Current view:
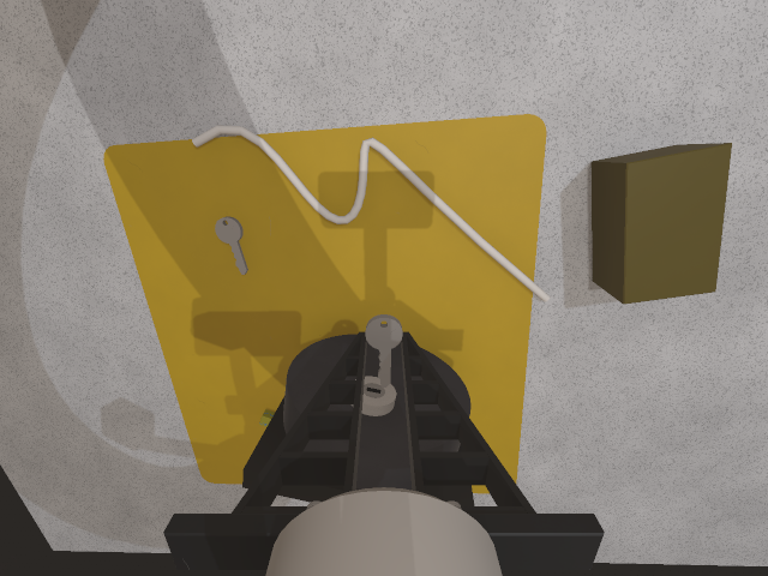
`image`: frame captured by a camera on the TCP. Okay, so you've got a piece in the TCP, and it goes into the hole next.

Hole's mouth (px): (373, 390)
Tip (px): (383, 386)
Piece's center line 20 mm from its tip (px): (383, 356)
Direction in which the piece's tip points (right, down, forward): [0.00, 0.92, 0.39]
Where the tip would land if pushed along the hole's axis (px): (382, 395)
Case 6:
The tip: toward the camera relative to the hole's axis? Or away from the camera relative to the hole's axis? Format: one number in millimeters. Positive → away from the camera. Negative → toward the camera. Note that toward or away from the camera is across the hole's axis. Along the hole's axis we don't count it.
-3
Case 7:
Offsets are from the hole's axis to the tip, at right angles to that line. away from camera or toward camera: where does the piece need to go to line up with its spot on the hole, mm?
away from camera, 3 mm
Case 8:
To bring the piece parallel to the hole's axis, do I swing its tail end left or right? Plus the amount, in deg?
10° right
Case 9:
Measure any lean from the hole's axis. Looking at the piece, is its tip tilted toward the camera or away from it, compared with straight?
away
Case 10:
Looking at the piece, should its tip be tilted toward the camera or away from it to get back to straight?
toward
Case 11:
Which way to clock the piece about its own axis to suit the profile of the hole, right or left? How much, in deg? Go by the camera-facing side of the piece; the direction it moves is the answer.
Hard to tell from this view: probably between 32° left and 3° right. I'd look again from closer, or from another side.
